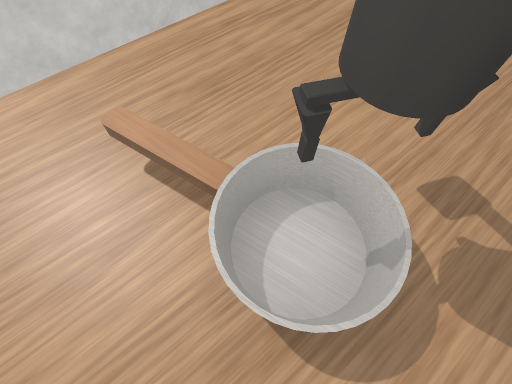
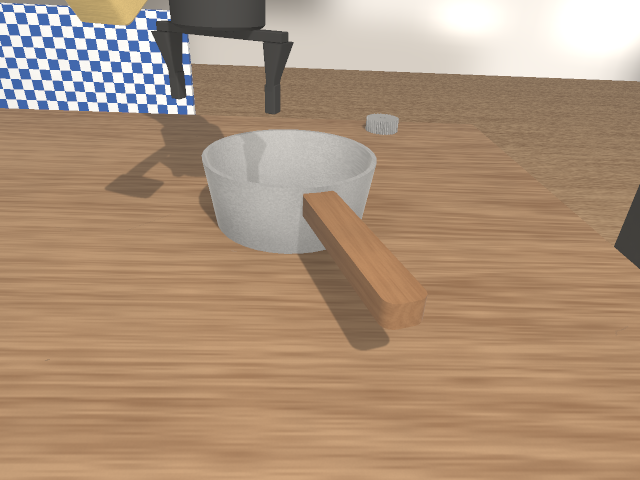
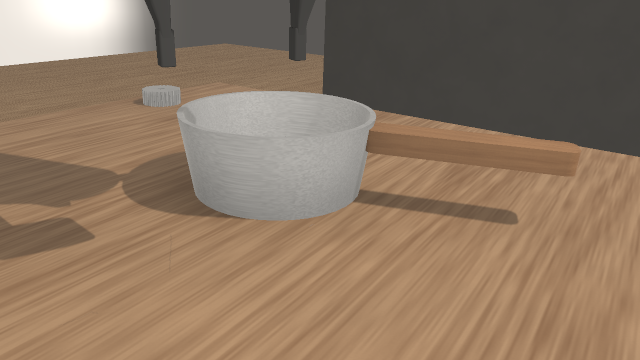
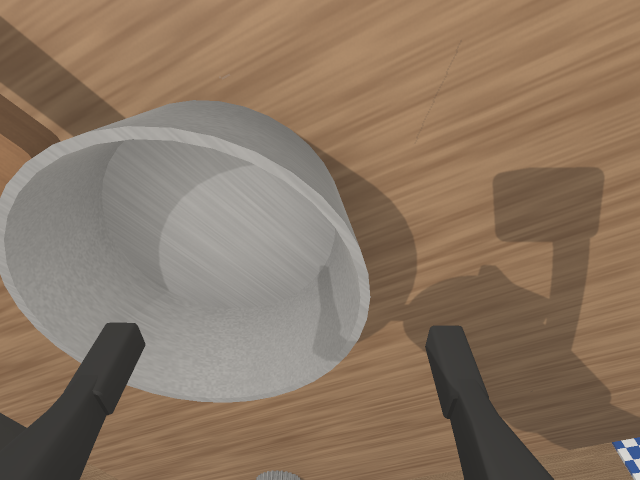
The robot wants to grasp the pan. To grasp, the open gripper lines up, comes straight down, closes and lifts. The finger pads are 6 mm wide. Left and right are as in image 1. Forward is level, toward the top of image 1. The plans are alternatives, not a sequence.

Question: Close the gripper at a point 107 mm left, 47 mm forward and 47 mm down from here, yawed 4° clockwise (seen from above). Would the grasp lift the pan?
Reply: No.

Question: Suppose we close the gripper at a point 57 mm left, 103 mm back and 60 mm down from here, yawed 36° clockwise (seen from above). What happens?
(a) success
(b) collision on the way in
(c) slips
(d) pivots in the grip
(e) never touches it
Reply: e
